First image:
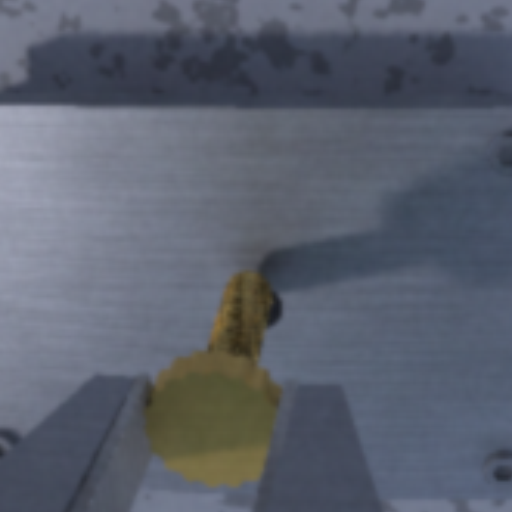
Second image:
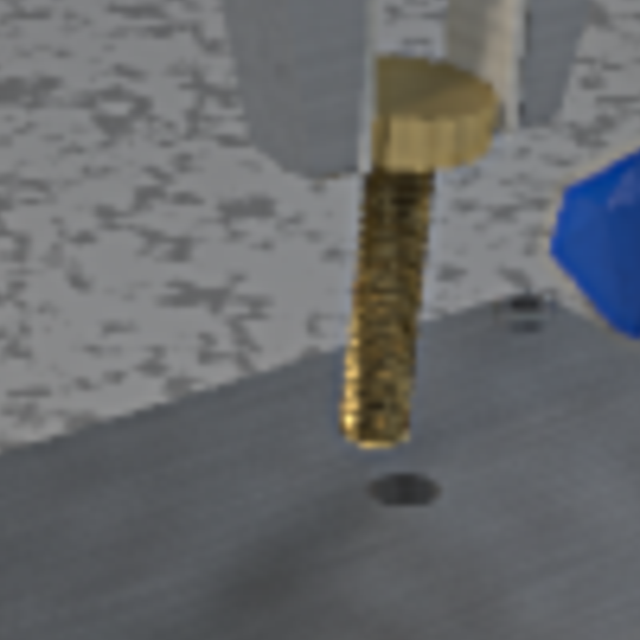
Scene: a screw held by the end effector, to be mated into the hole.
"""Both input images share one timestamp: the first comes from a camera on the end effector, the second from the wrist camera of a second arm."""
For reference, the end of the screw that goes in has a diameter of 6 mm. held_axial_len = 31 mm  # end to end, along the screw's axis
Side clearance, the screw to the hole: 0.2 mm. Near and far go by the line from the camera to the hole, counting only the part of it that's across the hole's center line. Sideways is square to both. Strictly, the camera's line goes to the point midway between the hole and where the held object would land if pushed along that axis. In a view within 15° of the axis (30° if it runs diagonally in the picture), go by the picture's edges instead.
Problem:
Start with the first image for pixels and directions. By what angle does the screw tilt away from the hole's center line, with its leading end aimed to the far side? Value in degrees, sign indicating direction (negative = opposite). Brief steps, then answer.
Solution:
Leading end at (249, 290)
30 mm back along its center line: (214, 427)
If it were straight, that would be at (199, 411)
The difference has a component of 9.9 px to the far side
At about 8.24 px/mm, that's 9.9 / 8.24 = 1.2 mm
Its tail end leans asin(1.2 / 30) = 2° that way, so its leading end points to the near side
Final answer: -2

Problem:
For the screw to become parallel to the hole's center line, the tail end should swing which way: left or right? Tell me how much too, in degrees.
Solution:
left, 4 deg

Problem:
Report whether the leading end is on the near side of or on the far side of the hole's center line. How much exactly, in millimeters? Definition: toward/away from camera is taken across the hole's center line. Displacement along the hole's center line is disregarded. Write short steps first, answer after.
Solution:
The first image: leading end at (249, 290), hole at (258, 307)
The second image: leading end at (373, 433), hole at (405, 490)
Let g be the gap along the axis, d the offset away from the first image's camera, and s the offset to the right in the first image
s ≈ -1.8 mm
In the first image it looks -1.5 mm out along the axis: 0.45 g + 0.89 d + 0.01 s = -1.5
In the second image it looks 4.7 mm out along the axis: 0.9 g - 0.43 d + 0.13 s = 4.7
Solving: g = 3.8 mm, d = -3.6 mm
Final answer: near side, 3.6 mm
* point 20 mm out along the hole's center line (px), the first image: (230, 381)
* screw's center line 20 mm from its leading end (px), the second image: (395, 213)
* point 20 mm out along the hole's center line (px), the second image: (410, 269)
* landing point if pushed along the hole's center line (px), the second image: (372, 474)
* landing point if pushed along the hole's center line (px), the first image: (254, 278)
